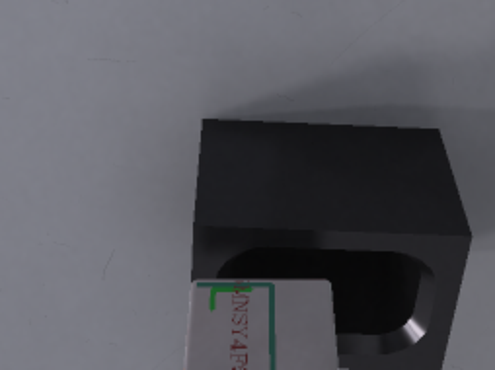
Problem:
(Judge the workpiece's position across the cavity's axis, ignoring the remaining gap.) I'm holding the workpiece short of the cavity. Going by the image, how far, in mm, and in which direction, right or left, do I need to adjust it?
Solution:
7.0 mm, right
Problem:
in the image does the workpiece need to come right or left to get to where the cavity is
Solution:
right
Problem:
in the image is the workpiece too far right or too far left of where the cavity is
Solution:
too far left
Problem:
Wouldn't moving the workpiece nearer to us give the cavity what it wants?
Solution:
No
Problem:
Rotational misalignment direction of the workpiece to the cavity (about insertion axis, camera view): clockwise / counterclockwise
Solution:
counterclockwise
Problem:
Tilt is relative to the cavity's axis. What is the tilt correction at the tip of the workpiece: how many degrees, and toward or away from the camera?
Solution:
2° away from the camera
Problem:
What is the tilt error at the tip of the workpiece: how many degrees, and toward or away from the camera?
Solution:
2° toward the camera
